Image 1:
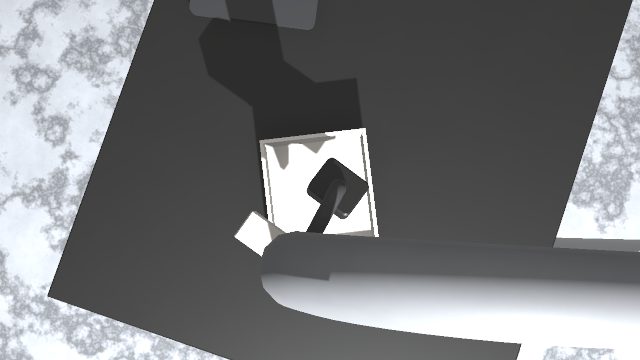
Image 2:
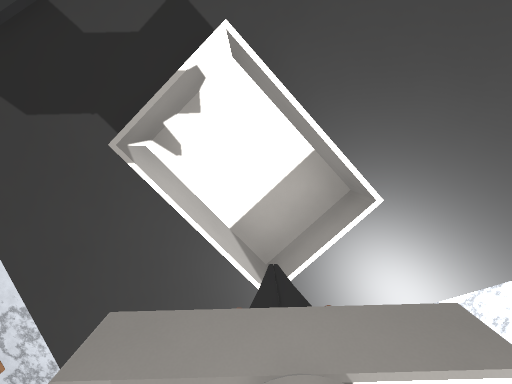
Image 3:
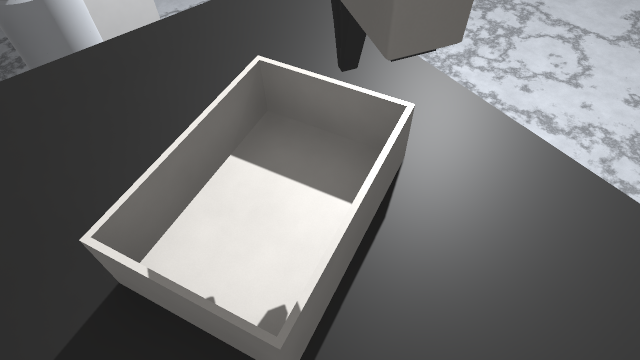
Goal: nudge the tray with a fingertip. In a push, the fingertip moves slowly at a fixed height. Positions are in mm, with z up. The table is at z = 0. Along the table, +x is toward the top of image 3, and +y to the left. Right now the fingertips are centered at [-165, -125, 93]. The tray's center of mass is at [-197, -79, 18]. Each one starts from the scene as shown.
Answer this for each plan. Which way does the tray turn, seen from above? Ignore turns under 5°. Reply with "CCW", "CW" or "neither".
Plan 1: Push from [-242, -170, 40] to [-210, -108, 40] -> neither
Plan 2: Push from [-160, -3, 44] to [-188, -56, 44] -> neither
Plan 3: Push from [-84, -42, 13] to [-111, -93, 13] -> CW
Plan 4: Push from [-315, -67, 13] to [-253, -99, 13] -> CCW
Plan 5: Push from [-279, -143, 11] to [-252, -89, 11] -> CW
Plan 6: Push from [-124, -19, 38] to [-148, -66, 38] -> CW
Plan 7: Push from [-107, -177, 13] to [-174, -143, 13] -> CW
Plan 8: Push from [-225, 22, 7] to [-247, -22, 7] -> CCW
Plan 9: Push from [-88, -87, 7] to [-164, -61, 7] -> CCW
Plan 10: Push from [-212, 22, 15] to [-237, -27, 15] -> CCW
